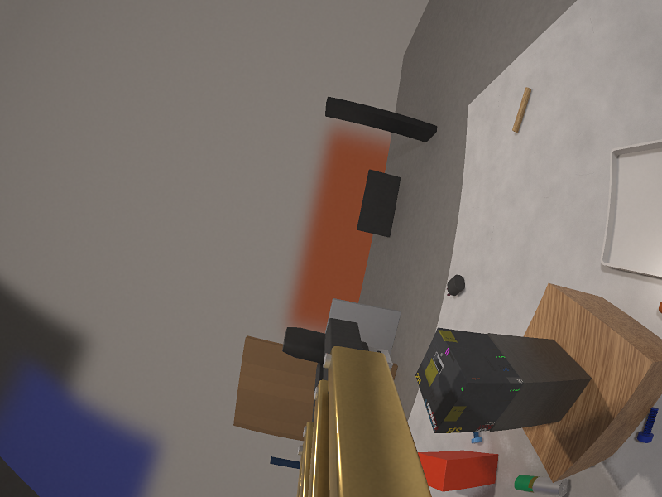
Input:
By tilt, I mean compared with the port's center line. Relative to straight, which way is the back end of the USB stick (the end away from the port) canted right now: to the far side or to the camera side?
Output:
Camera side
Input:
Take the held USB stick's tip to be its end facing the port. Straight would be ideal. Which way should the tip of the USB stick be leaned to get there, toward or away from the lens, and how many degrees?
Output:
Toward the lens, 5.8°
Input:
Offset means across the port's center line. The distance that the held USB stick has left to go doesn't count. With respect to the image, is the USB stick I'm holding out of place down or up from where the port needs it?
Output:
down
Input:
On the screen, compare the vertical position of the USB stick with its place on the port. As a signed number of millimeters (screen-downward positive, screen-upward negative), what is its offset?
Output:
+2.0 mm
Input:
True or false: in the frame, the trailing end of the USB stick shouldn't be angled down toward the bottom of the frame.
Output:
False
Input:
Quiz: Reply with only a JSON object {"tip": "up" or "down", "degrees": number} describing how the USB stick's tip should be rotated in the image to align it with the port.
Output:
{"tip": "up", "degrees": 1.7}
